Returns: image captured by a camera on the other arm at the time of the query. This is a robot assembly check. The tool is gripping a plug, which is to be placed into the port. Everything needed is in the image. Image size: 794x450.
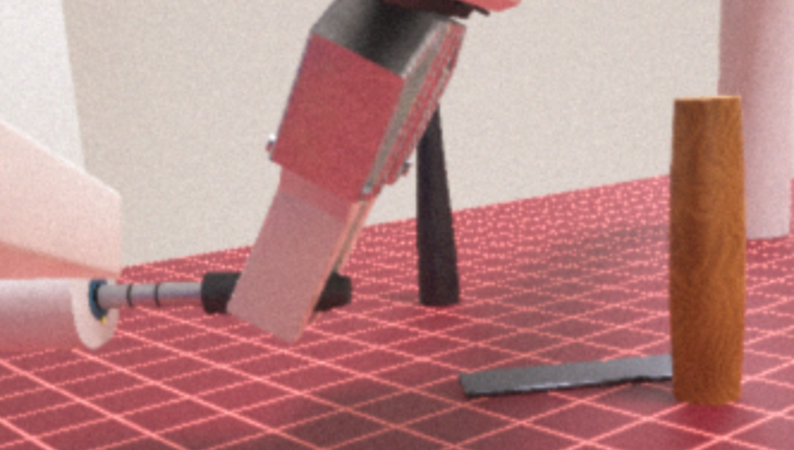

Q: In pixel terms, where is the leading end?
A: (99, 296)

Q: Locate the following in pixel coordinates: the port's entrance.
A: (99, 297)

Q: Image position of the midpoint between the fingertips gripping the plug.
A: (275, 314)

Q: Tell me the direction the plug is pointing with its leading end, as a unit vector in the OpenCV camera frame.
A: [-0.99, 0.02, 0.11]

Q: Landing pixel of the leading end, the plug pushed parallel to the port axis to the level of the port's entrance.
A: (99, 296)
